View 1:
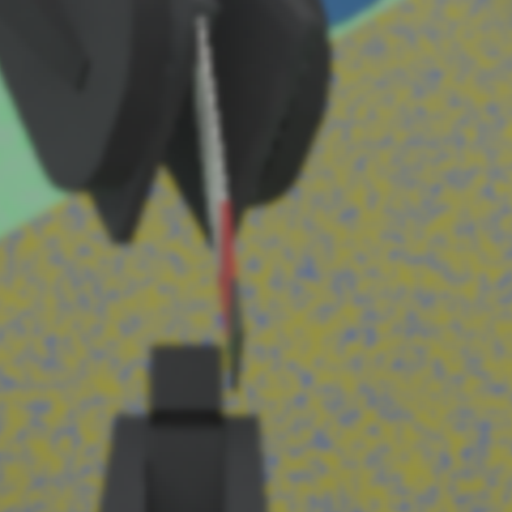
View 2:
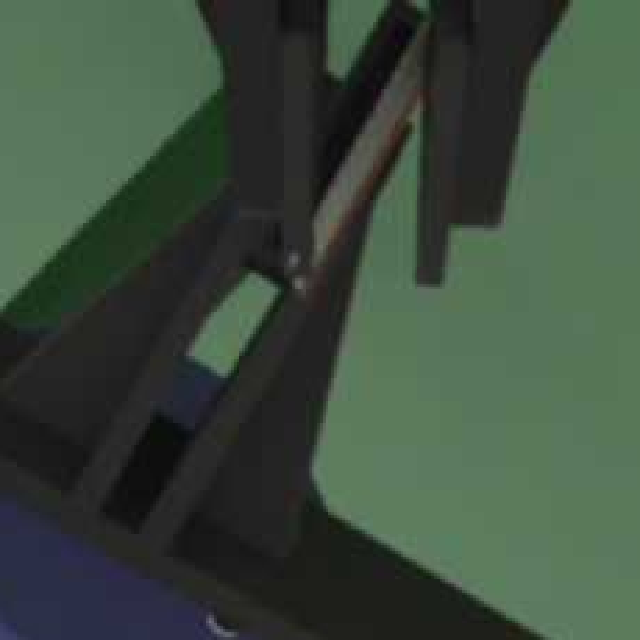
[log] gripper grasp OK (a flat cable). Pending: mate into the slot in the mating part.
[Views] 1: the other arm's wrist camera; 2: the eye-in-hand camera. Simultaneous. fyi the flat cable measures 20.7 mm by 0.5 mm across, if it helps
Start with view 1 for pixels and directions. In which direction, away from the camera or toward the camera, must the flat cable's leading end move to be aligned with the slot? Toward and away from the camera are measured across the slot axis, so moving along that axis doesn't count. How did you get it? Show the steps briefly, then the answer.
Leading end at (238, 365), slot at (189, 381)
Gap along the axis ≈ 0.4 mm
Pushed straight in, it lands at (238, 370)
Its miss has a component of 11.1 px toward the camera
Scale that way ≈ 2.85 px/mm
Offset = 11.1 / 2.85 = 3.9 mm
Final answer: away
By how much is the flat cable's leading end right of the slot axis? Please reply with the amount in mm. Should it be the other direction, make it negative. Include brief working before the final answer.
Leading end at (238, 365), slot at (189, 381)
Gap along the axis ≈ 0.4 mm
Pushed straight in, it lands at (238, 370)
Its miss has a component of 48.1 px right
Scale that way ≈ 12.63 px/mm
Offset = 48.1 / 12.63 = 3.8 mm
Final answer: 3.8
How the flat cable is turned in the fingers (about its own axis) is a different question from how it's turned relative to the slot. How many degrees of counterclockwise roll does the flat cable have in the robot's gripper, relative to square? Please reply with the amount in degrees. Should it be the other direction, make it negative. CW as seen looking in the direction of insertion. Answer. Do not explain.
-27
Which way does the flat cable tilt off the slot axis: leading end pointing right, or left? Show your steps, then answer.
Leading end at (238, 365)
20 mm back along its center line: (208, 134)
If it were straight, that would be at (236, 133)
The difference has a component of 28.3 px left
At about 11.89 px/mm, that's 28.3 / 11.89 = 2.4 mm
Its rear end leans asin(2.4 / 20) = 7° that way, so its leading end points right
Final answer: right
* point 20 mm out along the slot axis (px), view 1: (191, 156)
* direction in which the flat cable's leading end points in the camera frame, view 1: [0.12, 0.87, -0.48]
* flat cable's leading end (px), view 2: (360, 198)
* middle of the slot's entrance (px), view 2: (345, 137)
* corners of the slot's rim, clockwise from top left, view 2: (400, 19), (418, 31), (292, 252), (274, 241)
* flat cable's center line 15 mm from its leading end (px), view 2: (361, 169)
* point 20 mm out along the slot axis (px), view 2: (371, 102)
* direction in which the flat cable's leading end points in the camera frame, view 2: [0.02, -0.15, 0.99]
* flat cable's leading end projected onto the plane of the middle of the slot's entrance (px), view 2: (360, 199)
